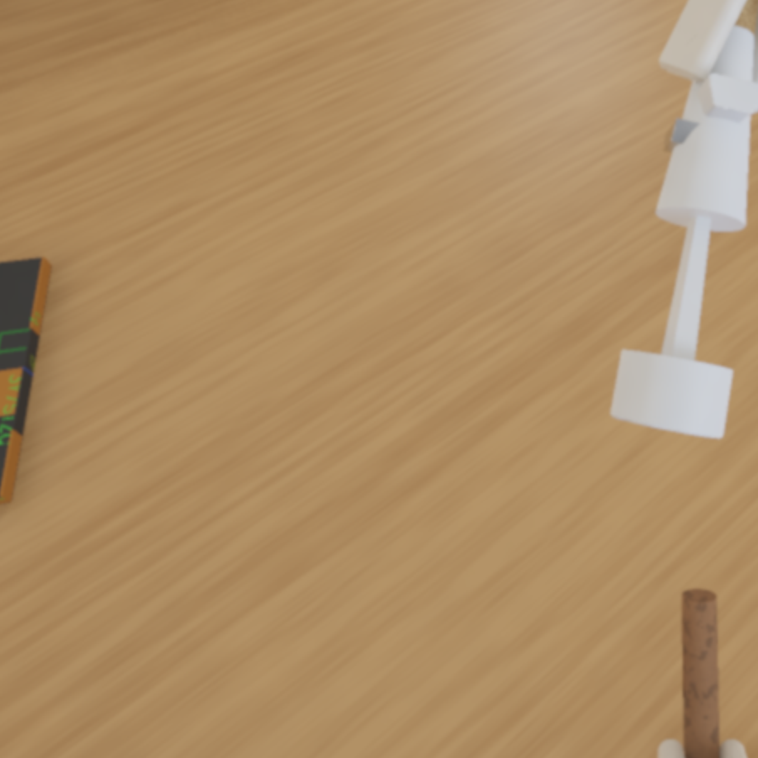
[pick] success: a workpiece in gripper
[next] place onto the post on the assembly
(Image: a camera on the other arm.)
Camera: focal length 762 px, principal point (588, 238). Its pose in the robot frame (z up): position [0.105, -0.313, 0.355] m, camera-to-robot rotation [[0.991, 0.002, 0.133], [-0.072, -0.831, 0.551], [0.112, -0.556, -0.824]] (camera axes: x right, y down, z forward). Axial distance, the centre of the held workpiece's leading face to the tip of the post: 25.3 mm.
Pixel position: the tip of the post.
(699, 595)

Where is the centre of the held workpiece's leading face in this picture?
(665, 427)

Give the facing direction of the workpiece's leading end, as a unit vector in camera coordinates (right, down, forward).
[-0.18, 0.97, -0.18]

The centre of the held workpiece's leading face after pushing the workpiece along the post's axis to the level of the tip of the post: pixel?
(668, 602)

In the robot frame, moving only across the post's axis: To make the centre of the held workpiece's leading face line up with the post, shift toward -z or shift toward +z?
-z

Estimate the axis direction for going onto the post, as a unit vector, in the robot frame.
[0.00, -0.87, -0.49]

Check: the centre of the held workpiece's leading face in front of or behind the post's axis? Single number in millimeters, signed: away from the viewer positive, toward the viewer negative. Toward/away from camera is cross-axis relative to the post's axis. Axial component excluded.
-3

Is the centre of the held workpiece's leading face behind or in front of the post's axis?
in front

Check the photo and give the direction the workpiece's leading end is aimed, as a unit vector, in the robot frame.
[-0.20, -0.89, -0.41]

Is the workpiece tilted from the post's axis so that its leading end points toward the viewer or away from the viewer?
toward

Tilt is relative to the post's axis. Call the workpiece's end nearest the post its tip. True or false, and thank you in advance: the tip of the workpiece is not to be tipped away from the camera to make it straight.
False

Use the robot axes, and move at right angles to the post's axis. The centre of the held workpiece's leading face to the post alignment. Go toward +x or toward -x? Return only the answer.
+x

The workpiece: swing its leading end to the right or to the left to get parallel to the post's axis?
right

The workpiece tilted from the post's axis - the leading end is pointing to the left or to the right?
left
